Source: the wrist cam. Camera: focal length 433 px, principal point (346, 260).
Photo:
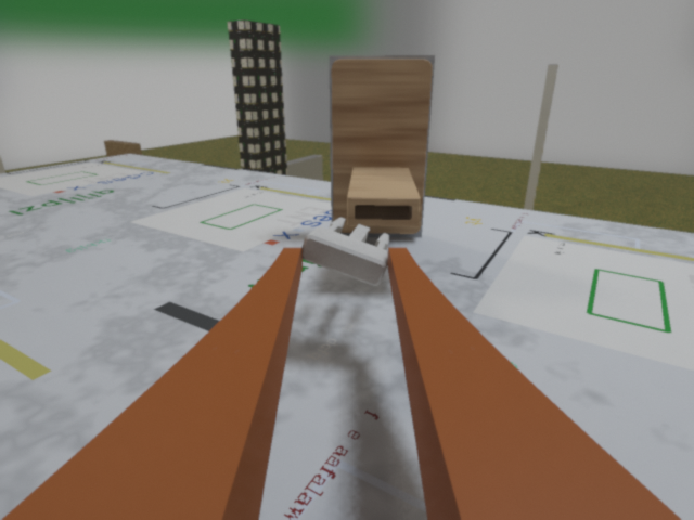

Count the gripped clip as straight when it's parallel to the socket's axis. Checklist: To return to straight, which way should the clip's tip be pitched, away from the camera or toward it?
The tip should be pitched 7° toward the camera.
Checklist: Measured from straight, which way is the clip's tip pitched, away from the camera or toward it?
The tip is pitched 7° away from the camera.
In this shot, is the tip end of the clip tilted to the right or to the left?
It's tilted to the right.
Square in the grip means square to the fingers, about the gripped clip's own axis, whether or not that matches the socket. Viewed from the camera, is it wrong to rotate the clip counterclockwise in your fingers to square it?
No
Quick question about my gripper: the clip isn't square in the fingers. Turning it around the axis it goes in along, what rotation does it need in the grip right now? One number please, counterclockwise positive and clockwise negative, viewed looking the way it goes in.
18°
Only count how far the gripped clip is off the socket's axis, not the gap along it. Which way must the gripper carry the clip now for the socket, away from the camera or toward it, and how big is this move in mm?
Toward the camera, 6 mm.
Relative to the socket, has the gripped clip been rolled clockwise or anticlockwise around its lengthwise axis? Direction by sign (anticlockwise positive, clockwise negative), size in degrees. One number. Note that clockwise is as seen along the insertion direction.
-17
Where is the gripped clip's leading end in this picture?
(362, 232)
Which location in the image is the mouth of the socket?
(383, 212)
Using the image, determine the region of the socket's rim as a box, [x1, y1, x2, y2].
[354, 204, 412, 220]
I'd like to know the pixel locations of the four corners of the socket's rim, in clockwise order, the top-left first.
(354, 204), (412, 205), (411, 220), (354, 219)
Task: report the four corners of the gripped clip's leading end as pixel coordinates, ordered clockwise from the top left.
(340, 217), (389, 234), (384, 247), (335, 230)
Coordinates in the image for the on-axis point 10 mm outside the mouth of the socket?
(383, 220)
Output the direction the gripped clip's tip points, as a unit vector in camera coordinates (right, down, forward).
[0.18, -0.28, 0.94]
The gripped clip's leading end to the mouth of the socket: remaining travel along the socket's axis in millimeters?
8 mm
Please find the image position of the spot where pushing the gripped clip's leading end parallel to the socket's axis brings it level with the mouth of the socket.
(362, 225)
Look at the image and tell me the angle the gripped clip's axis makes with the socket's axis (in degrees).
10
